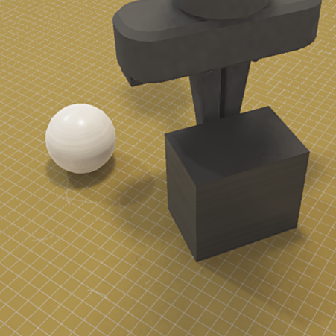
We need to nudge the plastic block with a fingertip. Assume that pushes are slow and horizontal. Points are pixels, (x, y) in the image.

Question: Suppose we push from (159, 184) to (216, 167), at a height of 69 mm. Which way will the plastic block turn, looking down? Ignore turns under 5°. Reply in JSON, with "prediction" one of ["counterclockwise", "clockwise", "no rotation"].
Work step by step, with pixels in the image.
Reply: In the image, it goes mostly right.
The center of mass is at (233, 182). Projected to the push's height, it's at (235, 147).
The push's line passes below the center of mass.
Pushing right, below the center of mass, turns it counterclockwise.
Answer: {"prediction": "counterclockwise"}
